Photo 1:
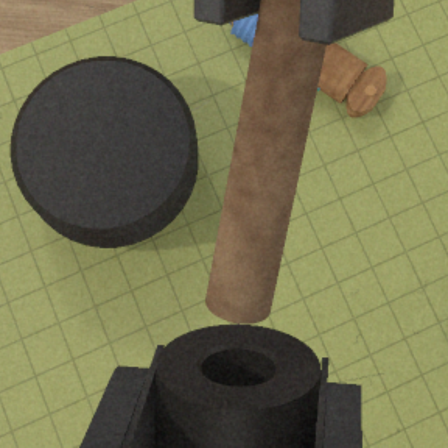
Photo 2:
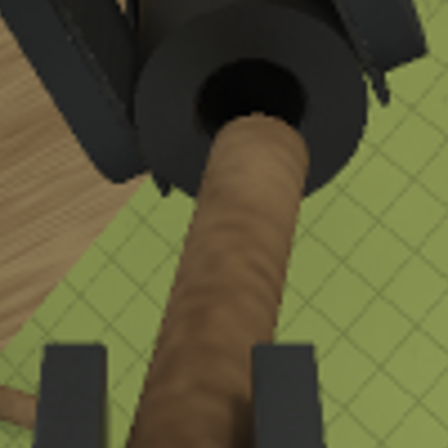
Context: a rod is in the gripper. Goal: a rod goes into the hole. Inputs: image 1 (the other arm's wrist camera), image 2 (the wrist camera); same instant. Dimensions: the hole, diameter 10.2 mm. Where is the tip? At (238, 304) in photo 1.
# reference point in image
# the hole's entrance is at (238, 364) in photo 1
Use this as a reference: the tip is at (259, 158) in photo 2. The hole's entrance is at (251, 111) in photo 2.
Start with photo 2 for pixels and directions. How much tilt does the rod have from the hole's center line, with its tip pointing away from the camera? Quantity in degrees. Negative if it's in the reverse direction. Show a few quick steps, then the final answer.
If it were straight, the rod would be seen about 31° from end-on
It's seen about 31° from end-on
Its back end leans 31 - 31 = 0°
Answer: 0
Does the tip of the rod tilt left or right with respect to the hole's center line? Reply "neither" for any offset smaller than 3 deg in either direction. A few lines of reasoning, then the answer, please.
Tip at (259, 158)
30 mm back along its center line: (211, 356)
If it were straight, that would be at (274, 360)
The difference has a component of 62.8 px left
At about 13.1 px/mm, that's 62.8 / 13.1 = 4.8 mm
Its back end leans asin(4.8 / 30) = 9° that way, so its tip points right
Answer: Right
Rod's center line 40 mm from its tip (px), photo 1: (293, 23)
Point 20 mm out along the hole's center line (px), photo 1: (244, 227)
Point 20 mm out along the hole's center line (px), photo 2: (259, 226)
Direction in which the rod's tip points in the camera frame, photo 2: [0.16, -0.60, 0.78]
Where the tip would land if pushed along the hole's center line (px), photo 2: (256, 111)
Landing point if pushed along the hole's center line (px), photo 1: (235, 363)
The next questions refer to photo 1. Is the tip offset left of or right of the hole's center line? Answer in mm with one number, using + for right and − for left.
-0.4
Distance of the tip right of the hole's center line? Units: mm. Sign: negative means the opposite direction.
-0.4
